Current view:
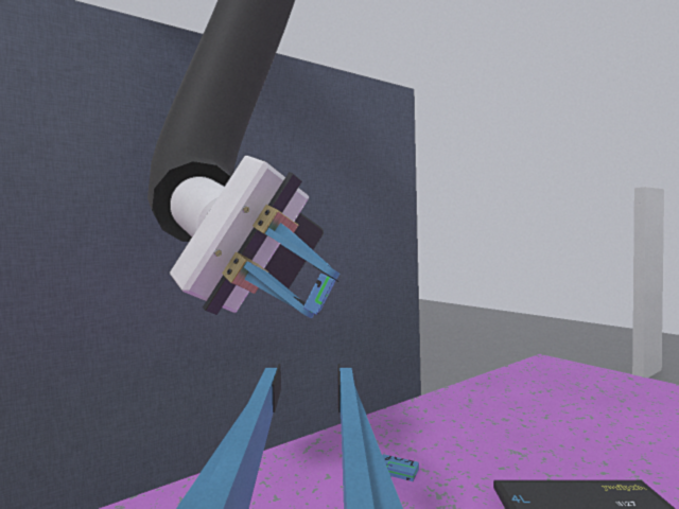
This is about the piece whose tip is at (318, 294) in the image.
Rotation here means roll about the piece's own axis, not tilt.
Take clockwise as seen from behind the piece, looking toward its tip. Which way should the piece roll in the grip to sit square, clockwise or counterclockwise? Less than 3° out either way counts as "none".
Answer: Counterclockwise
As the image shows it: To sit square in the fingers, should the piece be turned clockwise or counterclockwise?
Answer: Clockwise
